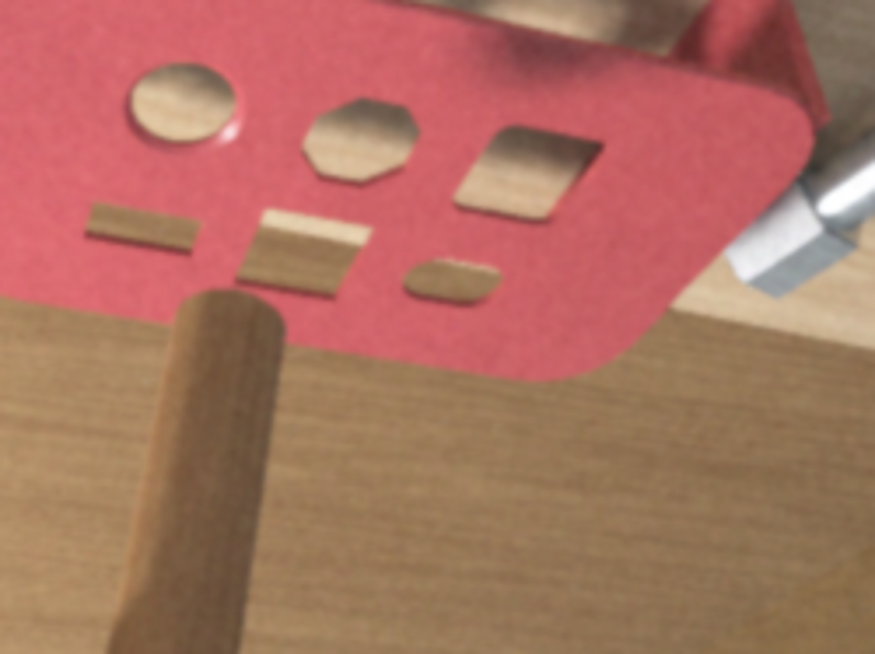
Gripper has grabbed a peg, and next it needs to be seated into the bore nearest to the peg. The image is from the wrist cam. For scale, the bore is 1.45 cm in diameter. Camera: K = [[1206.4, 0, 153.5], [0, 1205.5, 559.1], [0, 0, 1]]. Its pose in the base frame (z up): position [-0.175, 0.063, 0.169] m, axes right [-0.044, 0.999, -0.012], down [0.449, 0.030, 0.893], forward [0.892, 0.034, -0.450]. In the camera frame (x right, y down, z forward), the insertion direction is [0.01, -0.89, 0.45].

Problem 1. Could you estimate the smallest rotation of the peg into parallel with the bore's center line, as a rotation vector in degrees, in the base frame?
[-9, 1, 0]
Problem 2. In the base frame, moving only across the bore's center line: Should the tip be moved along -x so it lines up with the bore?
No
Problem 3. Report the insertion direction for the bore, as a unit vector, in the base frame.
[0.00, 0.00, -1.00]
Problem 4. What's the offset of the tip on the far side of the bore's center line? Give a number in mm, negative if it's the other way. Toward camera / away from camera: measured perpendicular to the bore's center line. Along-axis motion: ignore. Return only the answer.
-0.7
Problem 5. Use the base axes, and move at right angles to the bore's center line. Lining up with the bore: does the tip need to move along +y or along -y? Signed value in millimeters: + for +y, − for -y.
-5.7
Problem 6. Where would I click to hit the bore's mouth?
x=184, y=109
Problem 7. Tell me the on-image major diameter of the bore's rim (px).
105 px
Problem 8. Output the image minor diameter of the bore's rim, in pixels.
82 px
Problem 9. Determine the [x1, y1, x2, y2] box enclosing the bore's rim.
[132, 67, 236, 149]
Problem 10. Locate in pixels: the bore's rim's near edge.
x=183, y=67
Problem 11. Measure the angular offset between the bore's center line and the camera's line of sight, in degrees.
43°
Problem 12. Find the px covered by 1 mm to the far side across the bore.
5.7
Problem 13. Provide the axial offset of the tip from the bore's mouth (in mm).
36.8 mm
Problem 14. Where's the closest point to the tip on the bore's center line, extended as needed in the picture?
x=184, y=324
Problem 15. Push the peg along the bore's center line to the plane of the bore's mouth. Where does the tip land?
x=226, y=104
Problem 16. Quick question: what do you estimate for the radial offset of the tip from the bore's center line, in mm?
5.9 mm
